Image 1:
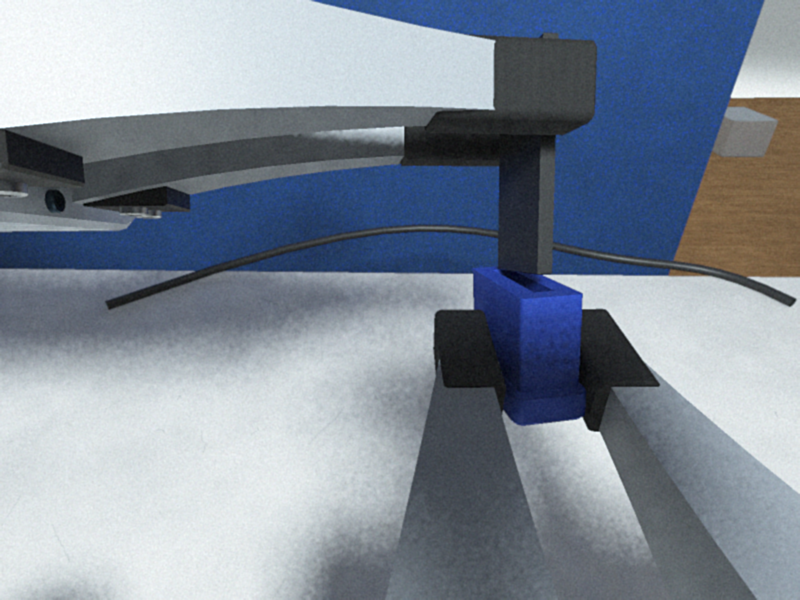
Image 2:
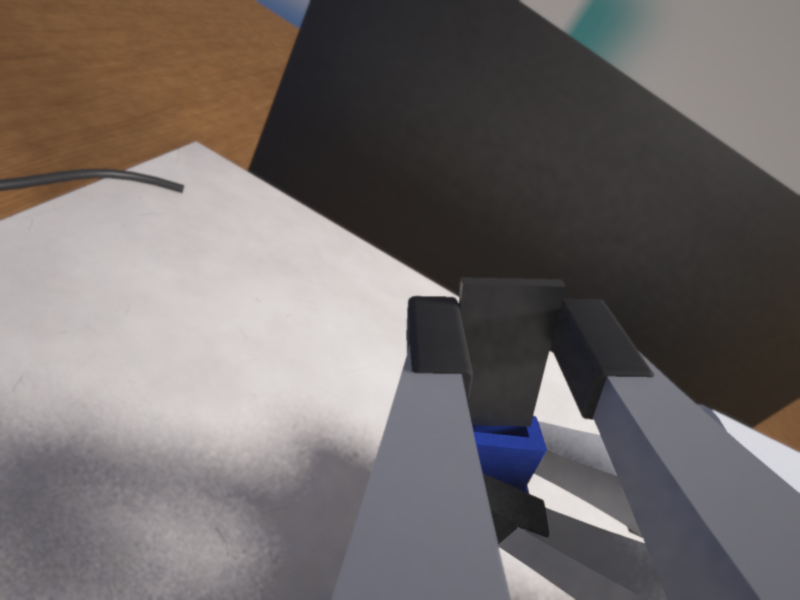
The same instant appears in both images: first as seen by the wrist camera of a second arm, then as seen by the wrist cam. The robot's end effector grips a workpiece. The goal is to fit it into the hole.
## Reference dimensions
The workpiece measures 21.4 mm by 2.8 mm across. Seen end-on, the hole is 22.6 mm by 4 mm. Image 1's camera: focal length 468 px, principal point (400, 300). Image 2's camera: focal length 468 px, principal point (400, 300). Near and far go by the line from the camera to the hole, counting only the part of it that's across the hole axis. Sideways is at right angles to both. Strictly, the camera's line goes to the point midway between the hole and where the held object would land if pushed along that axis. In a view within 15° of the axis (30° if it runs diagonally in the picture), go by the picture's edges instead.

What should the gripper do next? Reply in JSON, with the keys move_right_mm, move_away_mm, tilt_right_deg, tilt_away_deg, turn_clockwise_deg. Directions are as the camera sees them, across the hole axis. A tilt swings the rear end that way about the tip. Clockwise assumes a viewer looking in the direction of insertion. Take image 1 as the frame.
{"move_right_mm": -0.3, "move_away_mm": 0.0, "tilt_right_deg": 0, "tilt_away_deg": -8, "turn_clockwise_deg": 0}
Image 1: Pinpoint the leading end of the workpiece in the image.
(521, 271)
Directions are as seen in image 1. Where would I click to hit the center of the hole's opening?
(520, 279)
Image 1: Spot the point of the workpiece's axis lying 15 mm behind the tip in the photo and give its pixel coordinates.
(523, 196)
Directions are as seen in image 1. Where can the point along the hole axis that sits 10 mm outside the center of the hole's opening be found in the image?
(521, 230)
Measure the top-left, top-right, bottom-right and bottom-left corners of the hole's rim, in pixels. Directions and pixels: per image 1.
(493, 269), (509, 268), (554, 290), (533, 292)
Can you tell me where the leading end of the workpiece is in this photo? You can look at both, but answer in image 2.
(487, 422)
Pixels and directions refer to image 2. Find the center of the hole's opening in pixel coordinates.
(485, 426)
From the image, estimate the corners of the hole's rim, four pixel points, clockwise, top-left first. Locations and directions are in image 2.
(442, 416), (526, 425), (529, 437), (443, 428)
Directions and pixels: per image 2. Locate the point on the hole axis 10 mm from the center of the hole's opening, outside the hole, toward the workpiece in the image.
(496, 400)
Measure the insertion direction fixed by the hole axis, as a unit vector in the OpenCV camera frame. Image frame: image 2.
[-0.16, 0.80, 0.57]
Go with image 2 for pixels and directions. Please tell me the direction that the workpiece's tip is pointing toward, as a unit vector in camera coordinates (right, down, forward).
[-0.03, 0.85, 0.53]
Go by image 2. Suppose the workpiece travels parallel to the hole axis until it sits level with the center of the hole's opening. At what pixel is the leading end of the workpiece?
(486, 426)
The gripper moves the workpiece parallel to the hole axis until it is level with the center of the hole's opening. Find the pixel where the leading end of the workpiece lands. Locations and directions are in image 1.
(521, 279)
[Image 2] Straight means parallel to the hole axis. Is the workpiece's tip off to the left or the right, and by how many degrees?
The right, 8°
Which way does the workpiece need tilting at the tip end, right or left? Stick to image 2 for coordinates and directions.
Left
